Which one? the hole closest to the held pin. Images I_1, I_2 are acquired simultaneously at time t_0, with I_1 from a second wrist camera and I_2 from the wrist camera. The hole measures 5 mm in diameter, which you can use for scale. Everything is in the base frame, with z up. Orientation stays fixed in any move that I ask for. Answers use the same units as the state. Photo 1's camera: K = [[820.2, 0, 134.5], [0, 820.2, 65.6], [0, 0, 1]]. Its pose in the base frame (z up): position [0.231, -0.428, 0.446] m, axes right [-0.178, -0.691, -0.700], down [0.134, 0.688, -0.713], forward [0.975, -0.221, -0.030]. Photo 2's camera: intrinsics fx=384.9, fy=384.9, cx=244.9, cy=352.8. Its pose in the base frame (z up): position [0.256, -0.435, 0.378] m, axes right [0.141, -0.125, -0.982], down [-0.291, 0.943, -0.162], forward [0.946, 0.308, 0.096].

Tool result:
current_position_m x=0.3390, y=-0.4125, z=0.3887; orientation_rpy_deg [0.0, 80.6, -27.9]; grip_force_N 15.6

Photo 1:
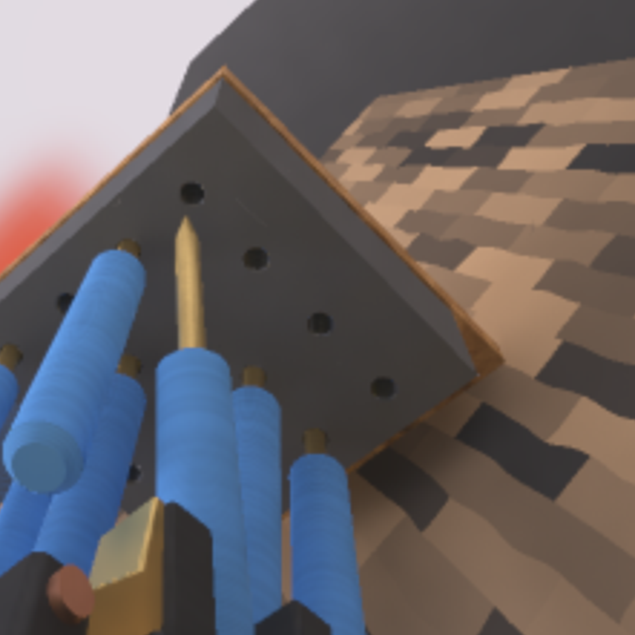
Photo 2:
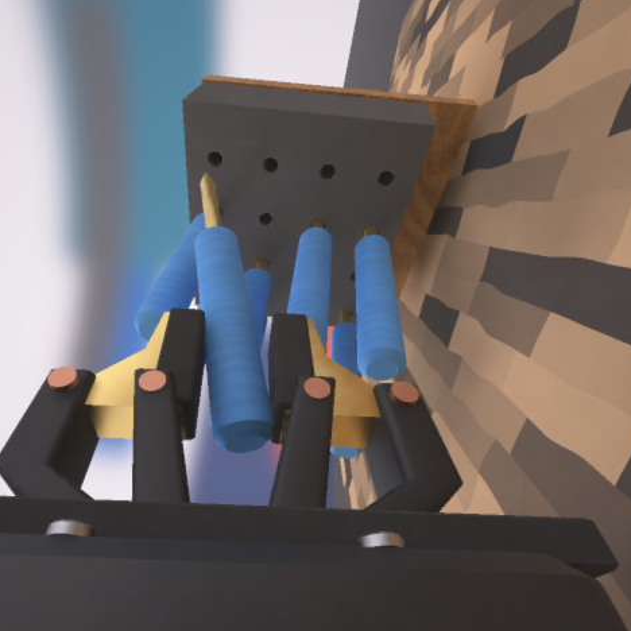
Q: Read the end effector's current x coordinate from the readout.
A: 0.3390 m
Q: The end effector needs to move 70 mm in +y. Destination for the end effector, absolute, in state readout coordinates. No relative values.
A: x=0.3390, y=-0.3425, z=0.3887
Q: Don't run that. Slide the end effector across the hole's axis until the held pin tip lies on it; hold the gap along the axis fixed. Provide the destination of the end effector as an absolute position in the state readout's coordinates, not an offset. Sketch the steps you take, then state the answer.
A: Now at x=0.3390, y=-0.4125, z=0.3887
Move by x=0.0000, y=0.0001, z=0.0000
x: 0.3390 + 0.0000 = 0.3390
y: -0.4125 + 0.0001 = -0.4124
z: 0.3887 + 0.0000 = 0.3887
=> x=0.3390, y=-0.4124, z=0.3887
